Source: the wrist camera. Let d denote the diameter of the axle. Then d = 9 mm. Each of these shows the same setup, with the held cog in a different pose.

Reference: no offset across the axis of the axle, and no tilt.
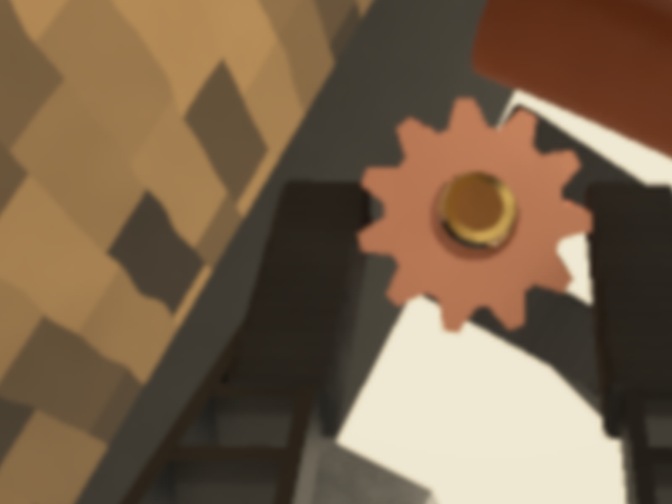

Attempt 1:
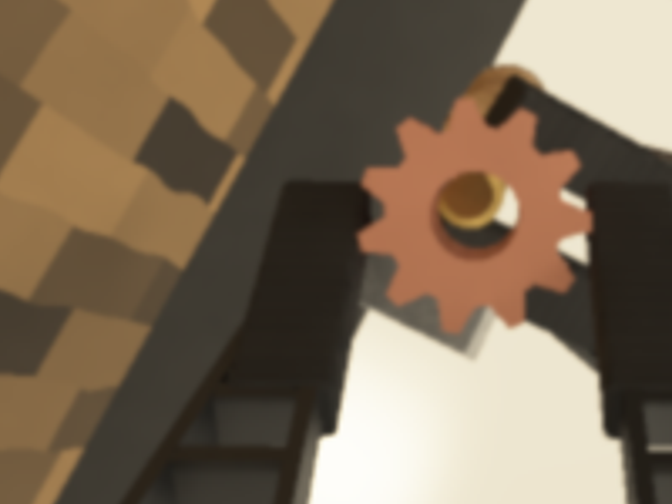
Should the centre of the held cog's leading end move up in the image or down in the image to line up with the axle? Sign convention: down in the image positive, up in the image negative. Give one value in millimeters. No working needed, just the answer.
-1.1

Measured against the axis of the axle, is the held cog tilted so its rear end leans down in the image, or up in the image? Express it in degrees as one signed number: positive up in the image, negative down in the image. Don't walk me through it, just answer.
9.1
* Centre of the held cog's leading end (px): (478, 209)
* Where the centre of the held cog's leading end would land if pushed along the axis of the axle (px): (480, 202)
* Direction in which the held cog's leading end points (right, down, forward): [0.01, 0.09, 1.00]

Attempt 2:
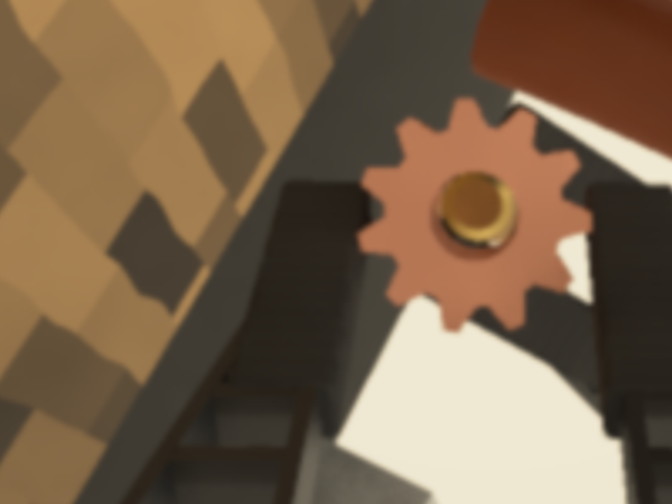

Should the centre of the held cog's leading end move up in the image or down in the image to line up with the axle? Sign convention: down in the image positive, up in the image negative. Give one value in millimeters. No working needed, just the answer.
-0.2

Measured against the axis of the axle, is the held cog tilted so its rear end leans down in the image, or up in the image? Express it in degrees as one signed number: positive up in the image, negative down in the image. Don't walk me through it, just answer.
-0.1
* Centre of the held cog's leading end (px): (478, 209)
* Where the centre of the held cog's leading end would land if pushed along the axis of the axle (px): (479, 207)
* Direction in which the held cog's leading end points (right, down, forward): [0.01, 0.09, 1.00]

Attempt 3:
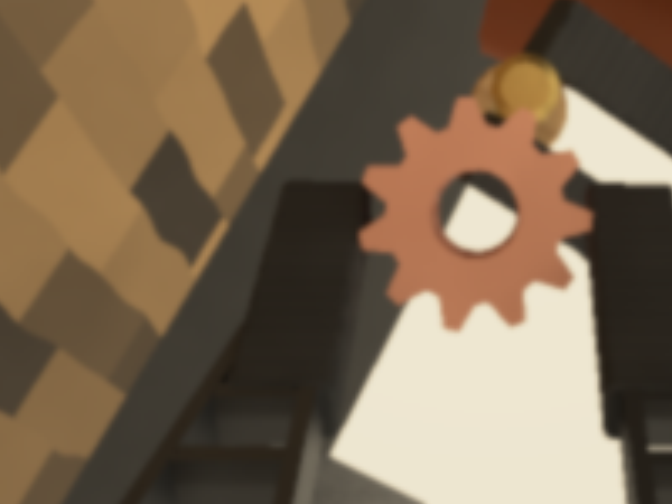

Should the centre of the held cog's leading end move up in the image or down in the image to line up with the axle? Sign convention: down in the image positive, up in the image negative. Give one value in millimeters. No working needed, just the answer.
-15.6

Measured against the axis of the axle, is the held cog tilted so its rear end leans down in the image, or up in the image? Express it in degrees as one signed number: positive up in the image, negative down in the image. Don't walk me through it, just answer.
0.0
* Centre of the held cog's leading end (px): (477, 210)
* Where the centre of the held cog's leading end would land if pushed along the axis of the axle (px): (478, 208)
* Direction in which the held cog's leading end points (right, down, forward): [0.00, 0.10, 0.99]

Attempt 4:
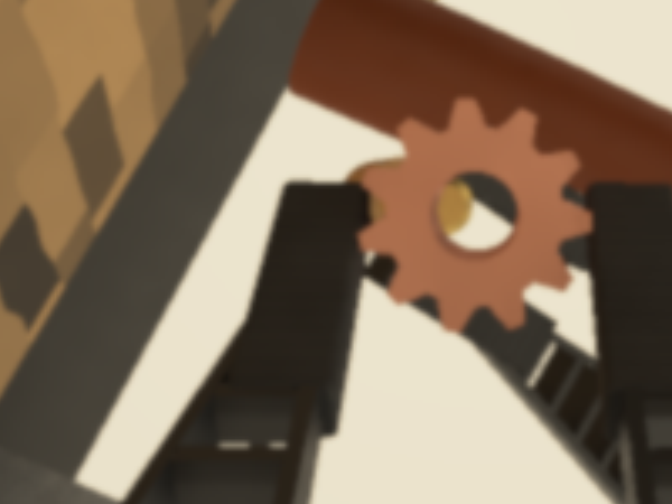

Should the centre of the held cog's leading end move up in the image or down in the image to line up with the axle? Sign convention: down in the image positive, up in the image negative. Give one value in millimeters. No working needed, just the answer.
0.0

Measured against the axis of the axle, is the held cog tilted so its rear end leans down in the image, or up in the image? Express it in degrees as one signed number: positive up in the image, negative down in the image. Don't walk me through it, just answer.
-1.3
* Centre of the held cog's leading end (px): (478, 209)
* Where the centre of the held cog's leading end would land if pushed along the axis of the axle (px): (444, 205)
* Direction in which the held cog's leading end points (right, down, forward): [0.01, 0.09, 1.00]

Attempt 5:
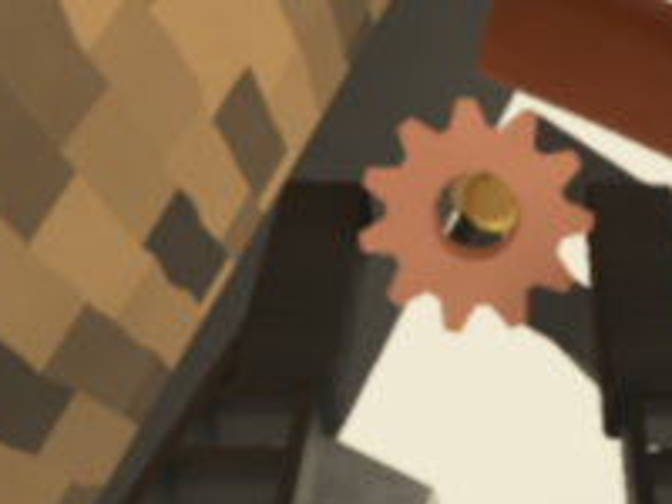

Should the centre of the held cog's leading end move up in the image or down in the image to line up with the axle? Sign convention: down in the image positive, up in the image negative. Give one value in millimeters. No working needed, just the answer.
-0.1

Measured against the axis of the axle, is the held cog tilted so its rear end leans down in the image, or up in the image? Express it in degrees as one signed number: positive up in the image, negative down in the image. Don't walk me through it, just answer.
0.0
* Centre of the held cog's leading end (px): (476, 209)
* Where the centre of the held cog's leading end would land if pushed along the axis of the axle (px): (481, 201)
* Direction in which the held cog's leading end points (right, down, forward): [-0.01, 0.09, 1.00]

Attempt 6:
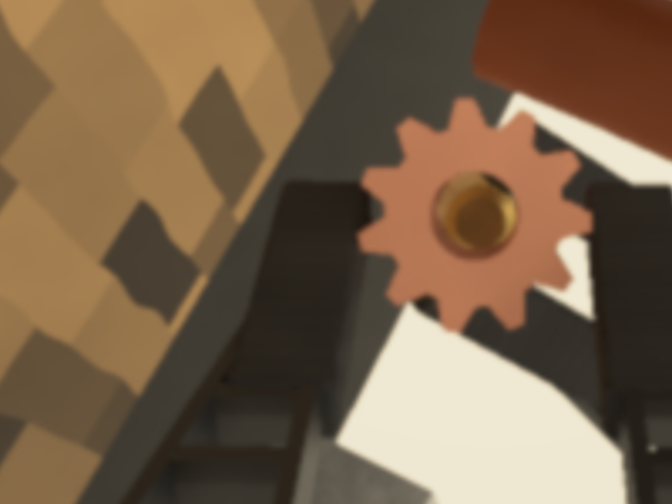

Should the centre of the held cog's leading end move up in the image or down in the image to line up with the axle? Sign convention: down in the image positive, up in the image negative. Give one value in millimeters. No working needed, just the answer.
1.8

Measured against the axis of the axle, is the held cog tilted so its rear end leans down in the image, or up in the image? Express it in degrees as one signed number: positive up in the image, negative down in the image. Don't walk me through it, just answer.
0.0
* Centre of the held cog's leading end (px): (478, 209)
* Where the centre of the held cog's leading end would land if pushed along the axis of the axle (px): (478, 208)
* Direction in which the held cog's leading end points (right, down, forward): [0.01, 0.09, 1.00]

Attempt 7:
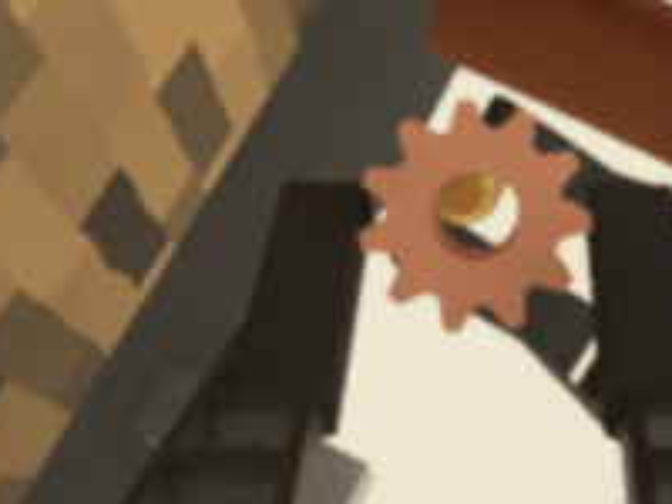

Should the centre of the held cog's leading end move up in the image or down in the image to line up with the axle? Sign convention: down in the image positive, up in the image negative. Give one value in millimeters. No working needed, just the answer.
-1.3

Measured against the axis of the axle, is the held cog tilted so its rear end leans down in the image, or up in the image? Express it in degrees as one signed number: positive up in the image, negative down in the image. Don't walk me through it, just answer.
1.1
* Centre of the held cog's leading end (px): (478, 209)
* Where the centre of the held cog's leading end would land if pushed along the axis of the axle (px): (474, 201)
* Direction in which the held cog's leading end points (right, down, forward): [0.01, 0.09, 1.00]
